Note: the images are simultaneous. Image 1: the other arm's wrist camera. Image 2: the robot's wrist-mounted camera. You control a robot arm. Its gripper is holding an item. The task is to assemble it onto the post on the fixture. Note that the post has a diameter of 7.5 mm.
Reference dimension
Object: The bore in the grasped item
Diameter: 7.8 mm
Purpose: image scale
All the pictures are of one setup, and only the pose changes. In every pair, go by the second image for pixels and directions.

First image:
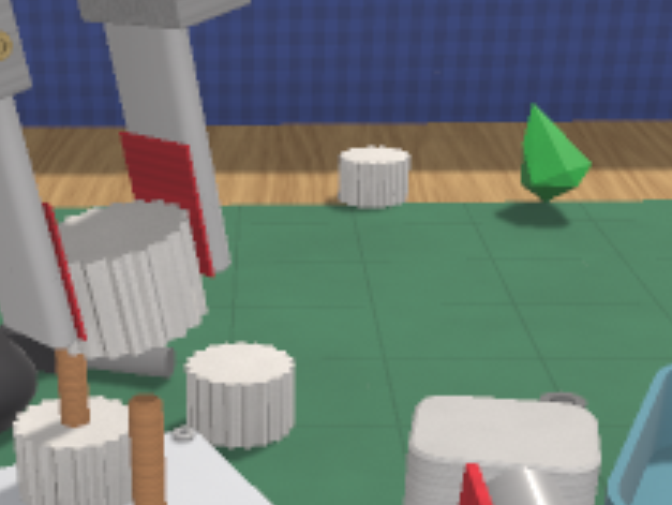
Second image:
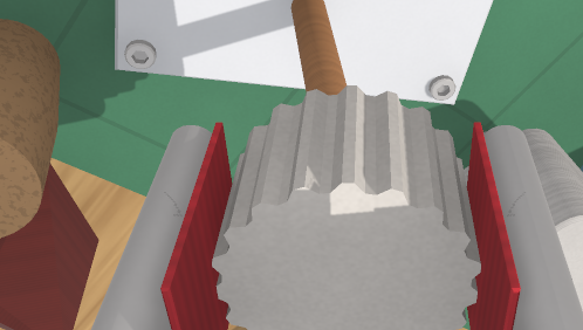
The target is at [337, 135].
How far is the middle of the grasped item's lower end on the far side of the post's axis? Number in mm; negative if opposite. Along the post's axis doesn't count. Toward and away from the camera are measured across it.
-3.8
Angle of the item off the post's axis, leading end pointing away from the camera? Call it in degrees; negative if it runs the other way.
5
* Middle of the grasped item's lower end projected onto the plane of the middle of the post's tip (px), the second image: [335, 117]
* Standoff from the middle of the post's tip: 16.1 mm

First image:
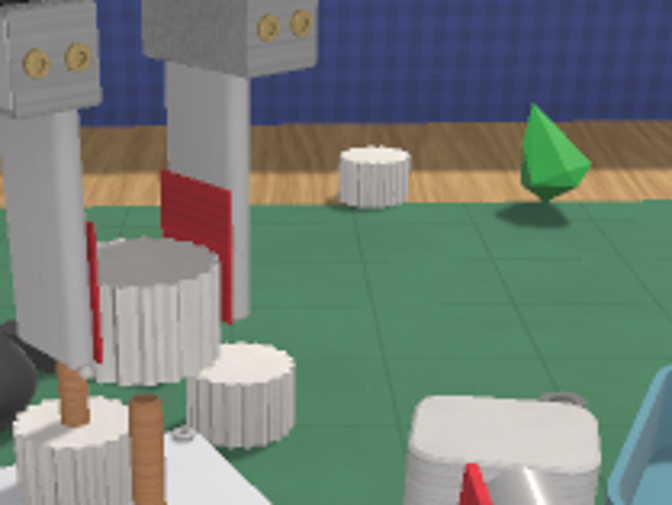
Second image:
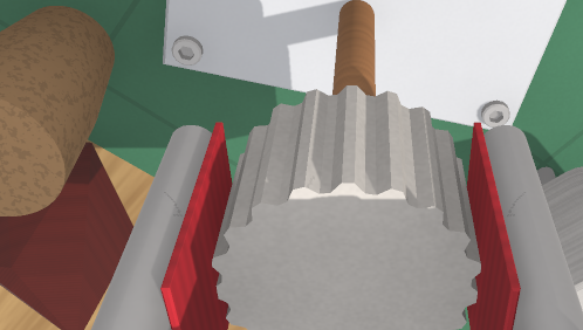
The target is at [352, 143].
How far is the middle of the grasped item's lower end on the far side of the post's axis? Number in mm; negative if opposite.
0.0
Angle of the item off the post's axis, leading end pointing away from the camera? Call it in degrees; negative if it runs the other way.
0
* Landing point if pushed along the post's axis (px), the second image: [352, 143]
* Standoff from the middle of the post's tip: 9.9 mm

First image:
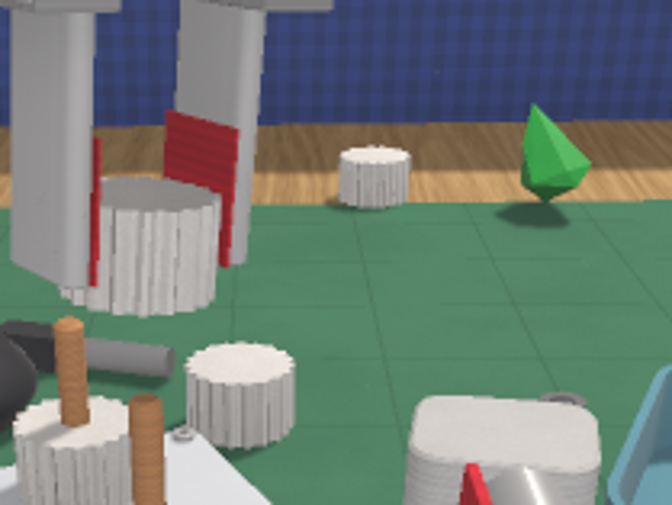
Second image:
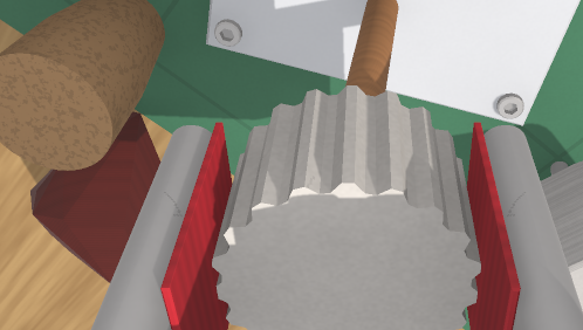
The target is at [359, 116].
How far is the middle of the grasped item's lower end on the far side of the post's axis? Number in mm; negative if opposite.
-3.4
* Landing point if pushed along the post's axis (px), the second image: [366, 101]
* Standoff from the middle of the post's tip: 22.5 mm

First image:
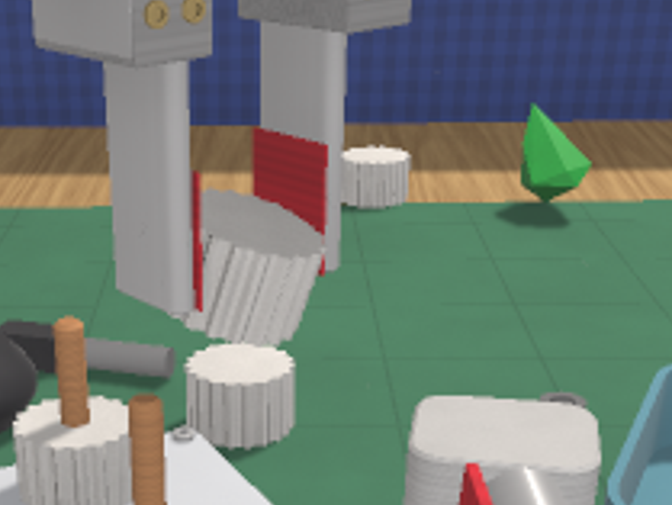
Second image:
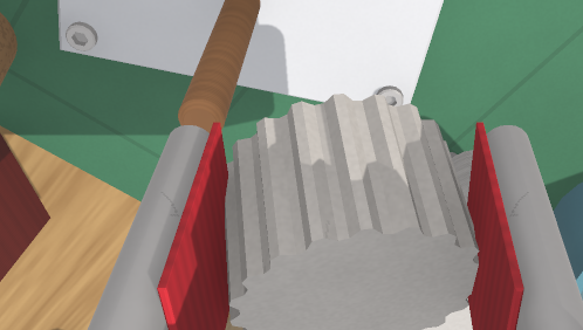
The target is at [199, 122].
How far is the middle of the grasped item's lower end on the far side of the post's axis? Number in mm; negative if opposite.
-6.8
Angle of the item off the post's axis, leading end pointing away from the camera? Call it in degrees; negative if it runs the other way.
-11
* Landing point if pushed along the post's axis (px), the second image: [340, 117]
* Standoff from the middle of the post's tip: 14.4 mm

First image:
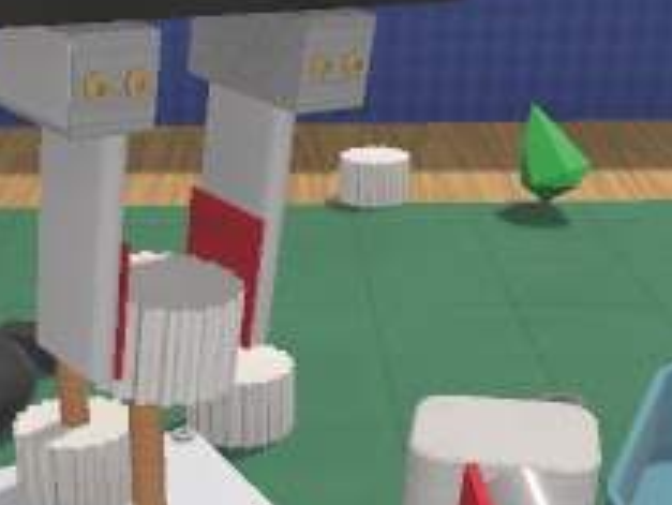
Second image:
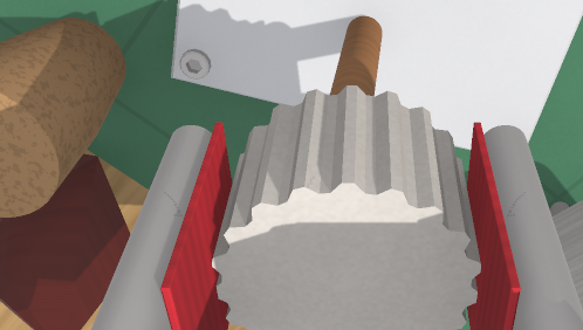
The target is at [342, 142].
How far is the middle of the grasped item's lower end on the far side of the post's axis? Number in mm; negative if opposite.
2.4
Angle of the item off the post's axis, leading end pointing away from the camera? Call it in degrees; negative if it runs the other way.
-5
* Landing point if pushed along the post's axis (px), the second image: [354, 158]
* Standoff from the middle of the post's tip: 6.6 mm

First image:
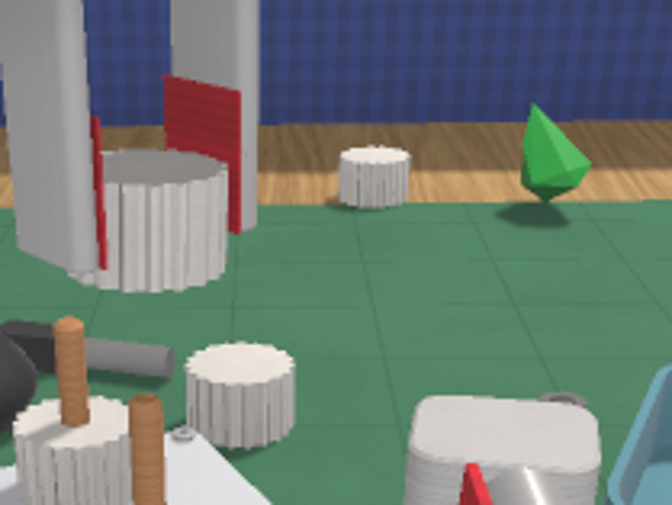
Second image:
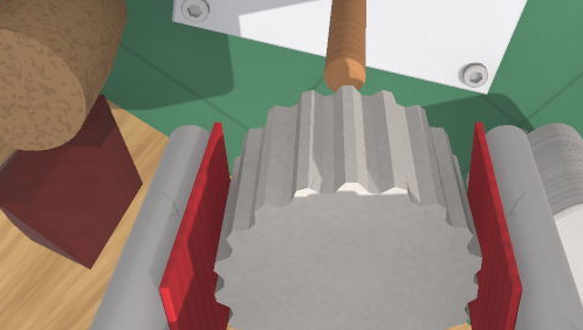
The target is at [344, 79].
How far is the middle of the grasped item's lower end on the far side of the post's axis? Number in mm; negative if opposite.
0.5
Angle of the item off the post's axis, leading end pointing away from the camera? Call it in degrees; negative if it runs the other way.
0
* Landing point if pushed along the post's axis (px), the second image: [351, 82]
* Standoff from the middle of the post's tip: 28.7 mm
